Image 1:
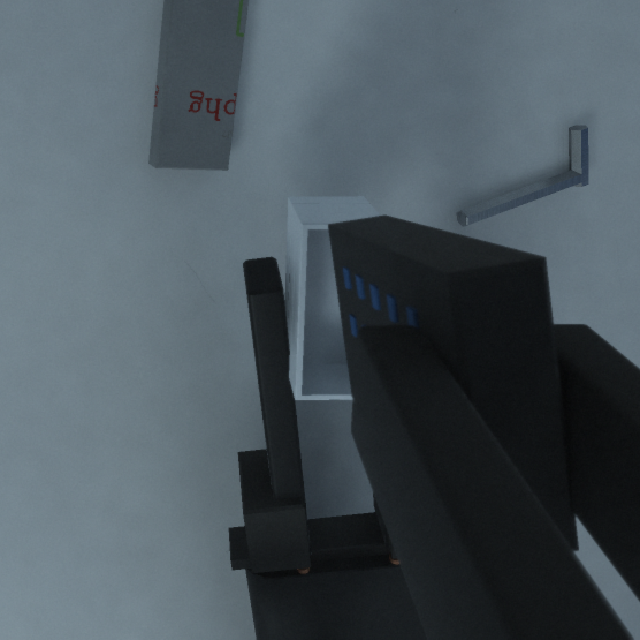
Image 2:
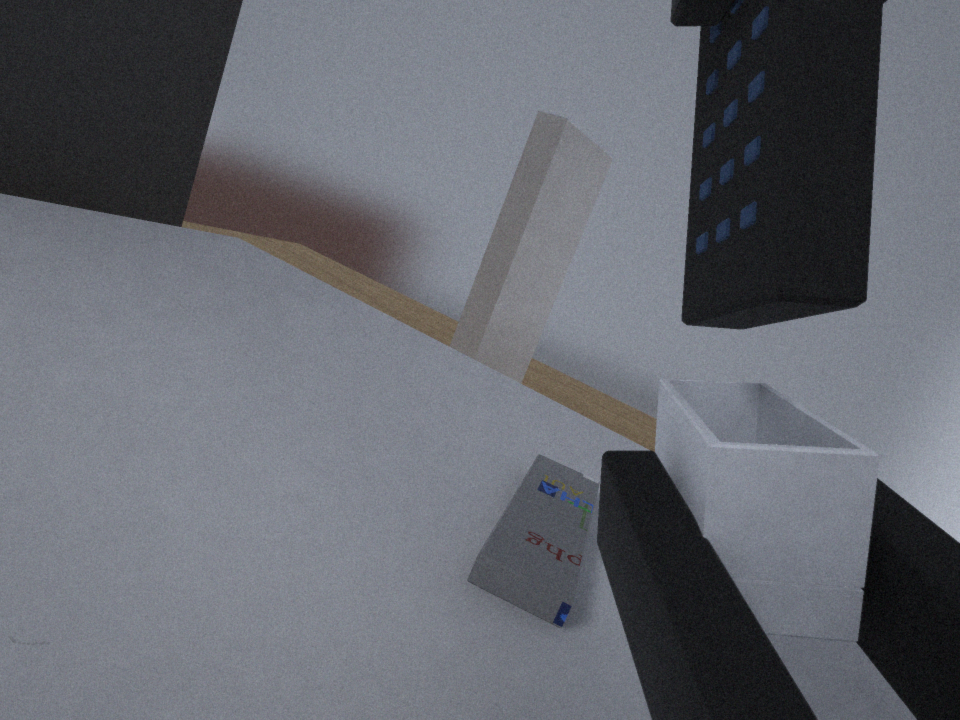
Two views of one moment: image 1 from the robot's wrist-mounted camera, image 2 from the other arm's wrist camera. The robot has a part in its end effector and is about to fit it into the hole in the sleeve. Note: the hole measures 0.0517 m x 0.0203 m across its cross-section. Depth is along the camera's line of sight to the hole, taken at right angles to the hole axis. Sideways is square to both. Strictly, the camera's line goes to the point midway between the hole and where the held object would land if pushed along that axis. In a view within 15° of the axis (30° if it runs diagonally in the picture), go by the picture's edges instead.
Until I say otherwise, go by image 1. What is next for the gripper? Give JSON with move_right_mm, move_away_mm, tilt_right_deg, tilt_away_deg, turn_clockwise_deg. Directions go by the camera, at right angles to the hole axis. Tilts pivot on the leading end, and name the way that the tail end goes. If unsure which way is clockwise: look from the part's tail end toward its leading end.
{"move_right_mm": -7.8, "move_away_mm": 6.7, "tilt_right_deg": -7, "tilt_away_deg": 9, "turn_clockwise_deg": 8}

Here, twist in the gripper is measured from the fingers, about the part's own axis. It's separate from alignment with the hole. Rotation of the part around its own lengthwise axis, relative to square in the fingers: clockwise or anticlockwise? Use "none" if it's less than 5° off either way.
Anticlockwise

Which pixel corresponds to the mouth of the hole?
[339, 315]

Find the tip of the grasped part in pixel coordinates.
[367, 306]

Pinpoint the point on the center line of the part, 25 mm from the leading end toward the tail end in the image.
[396, 327]

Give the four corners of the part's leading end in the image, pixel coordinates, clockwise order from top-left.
[331, 227], [380, 219], [402, 383], [354, 391]

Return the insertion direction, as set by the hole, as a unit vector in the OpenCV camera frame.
[0.00, -0.29, 0.96]

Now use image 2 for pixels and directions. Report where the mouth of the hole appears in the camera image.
[744, 407]

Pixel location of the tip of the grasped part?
[757, 317]

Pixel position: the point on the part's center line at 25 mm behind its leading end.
[764, 194]

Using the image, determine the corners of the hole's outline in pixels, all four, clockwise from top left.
[668, 380], [760, 384], [861, 449], [719, 441]

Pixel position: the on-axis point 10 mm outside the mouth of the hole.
[748, 355]

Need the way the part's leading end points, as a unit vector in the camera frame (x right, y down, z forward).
[-0.08, 1.00, -0.04]

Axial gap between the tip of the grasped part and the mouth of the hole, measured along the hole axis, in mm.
16 mm

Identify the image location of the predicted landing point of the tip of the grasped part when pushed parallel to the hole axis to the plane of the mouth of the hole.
[750, 397]

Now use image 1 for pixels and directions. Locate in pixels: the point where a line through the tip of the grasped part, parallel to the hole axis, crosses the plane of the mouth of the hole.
[354, 283]

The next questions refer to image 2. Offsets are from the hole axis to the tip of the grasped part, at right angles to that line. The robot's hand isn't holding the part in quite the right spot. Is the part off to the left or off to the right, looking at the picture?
It's off to the right.

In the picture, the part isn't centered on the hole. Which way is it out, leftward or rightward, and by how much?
Rightward, 1 mm
